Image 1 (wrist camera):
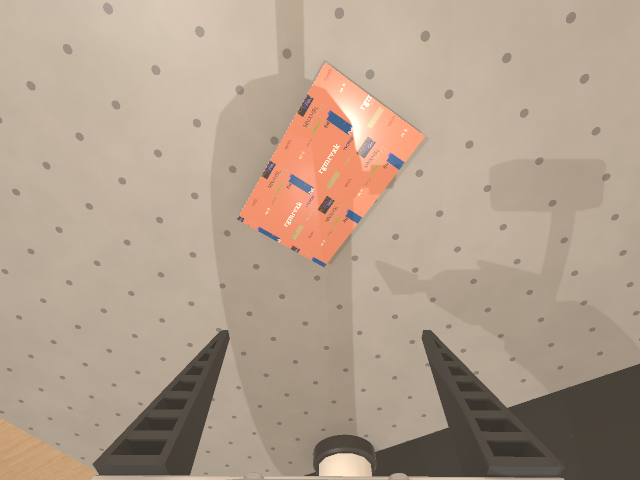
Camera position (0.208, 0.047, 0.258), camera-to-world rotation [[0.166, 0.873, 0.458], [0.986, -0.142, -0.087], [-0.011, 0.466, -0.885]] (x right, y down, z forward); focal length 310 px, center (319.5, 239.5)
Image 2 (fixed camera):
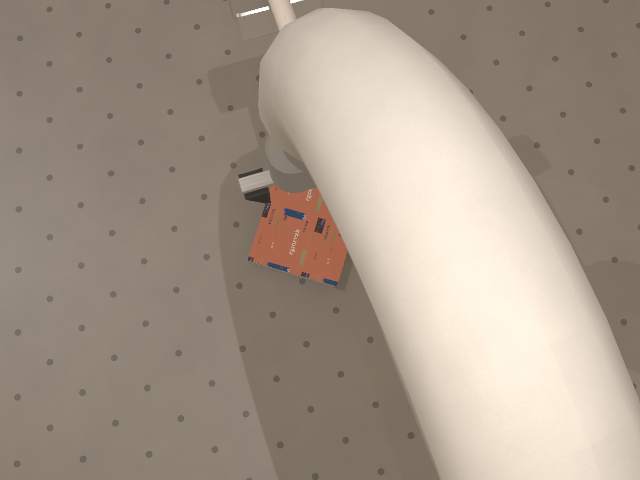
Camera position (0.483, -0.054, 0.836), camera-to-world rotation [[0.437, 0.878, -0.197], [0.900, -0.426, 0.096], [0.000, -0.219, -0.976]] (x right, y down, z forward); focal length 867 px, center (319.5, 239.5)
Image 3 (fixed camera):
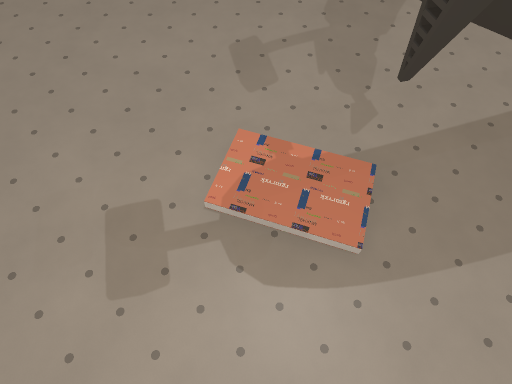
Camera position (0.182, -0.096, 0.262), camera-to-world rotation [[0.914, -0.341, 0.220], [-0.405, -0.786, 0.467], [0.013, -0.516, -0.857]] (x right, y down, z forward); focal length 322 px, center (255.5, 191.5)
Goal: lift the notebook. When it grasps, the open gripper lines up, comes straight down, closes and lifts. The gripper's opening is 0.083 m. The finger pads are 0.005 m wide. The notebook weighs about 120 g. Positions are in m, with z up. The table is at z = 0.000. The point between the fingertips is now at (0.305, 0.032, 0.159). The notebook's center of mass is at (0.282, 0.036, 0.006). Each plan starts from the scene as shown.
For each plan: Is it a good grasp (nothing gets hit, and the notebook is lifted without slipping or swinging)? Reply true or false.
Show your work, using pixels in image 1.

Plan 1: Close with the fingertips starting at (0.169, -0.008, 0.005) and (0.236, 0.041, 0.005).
Open fingertips: (234, 27) and (322, 118)
Their height above the table: 0.005 m
Way in: a finger hits the notebook at (327, 120).
Answer: false

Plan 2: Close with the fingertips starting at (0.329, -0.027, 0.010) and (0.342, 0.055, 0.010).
Open fingertips: (264, 240) and (356, 239)
Their height above the table: 0.010 m
Way in: clear.
The fingers overlap it by 0.002 m from their tips.
They meet a corner or a slope.
That's too steep for friction to hold.
Answer: false
